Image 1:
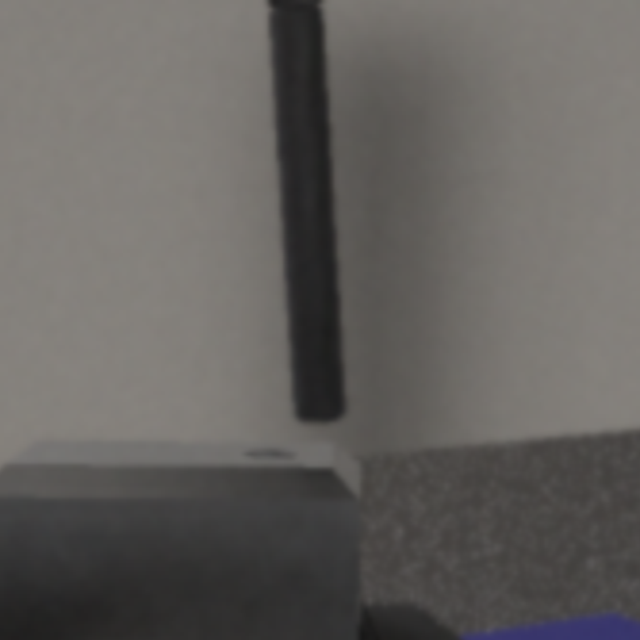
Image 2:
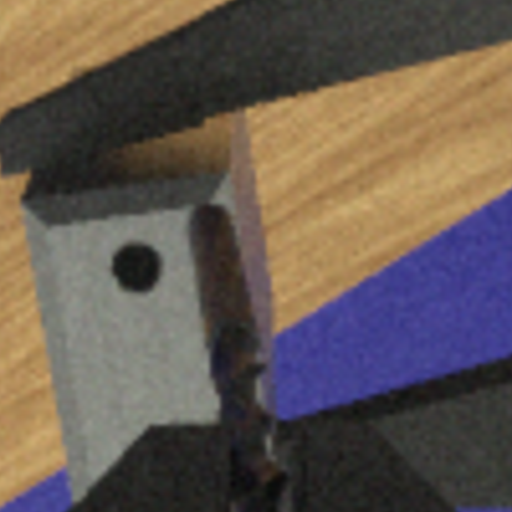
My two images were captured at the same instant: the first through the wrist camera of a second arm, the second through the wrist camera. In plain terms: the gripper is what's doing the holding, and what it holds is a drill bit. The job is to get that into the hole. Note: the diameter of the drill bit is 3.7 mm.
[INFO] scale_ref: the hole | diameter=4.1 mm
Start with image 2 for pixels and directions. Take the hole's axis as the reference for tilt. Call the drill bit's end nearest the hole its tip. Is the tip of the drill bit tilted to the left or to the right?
The tip is tilted to the left.

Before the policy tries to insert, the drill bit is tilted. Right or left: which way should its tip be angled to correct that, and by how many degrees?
Right, 4 degrees

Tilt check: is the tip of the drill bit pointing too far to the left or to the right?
left

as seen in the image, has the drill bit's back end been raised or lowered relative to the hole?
it's been lowered.

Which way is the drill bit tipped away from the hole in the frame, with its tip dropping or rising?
rising

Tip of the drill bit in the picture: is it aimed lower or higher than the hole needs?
higher

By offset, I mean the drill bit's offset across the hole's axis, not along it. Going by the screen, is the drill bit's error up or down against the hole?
The error is up on the screen.

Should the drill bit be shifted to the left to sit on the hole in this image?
Yes

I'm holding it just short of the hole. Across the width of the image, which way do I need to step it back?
To the left.

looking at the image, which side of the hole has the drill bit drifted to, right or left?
right
